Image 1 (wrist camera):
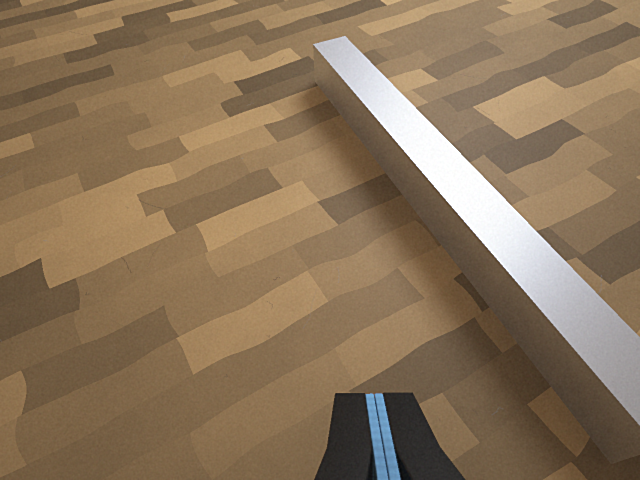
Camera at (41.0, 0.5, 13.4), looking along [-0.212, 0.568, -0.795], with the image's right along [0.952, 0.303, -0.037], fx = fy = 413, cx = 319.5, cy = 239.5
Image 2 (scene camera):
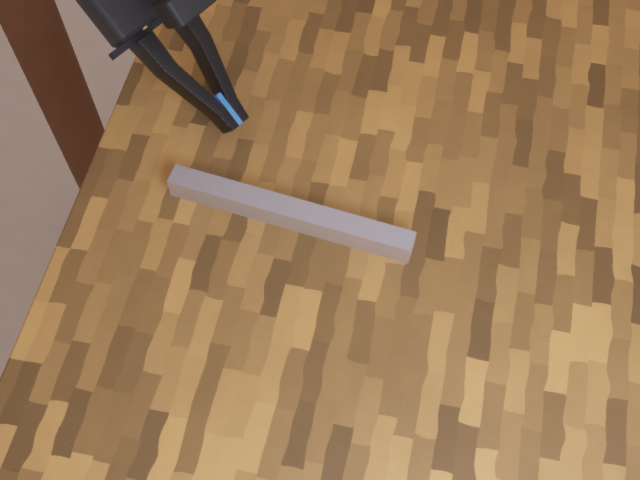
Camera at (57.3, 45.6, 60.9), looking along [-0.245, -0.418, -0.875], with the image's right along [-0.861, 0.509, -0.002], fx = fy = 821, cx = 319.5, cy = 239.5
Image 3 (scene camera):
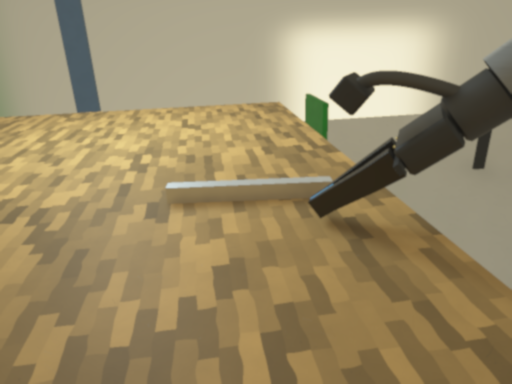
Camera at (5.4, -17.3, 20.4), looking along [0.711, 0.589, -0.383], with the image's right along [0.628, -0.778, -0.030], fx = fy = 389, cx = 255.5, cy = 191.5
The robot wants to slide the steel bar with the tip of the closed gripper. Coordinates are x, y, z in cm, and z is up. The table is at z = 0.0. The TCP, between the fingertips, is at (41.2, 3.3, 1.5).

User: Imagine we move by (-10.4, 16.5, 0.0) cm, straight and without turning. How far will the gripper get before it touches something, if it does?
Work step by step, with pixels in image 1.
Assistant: Path of the gripper's tip: (373, 432) to (257, 62)
Height above the table: 1.5 cm to 1.5 cm
Nothing is in the way.
Answer: All the way

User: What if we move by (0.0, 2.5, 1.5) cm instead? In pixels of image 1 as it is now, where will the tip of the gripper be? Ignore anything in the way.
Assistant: (398, 324)
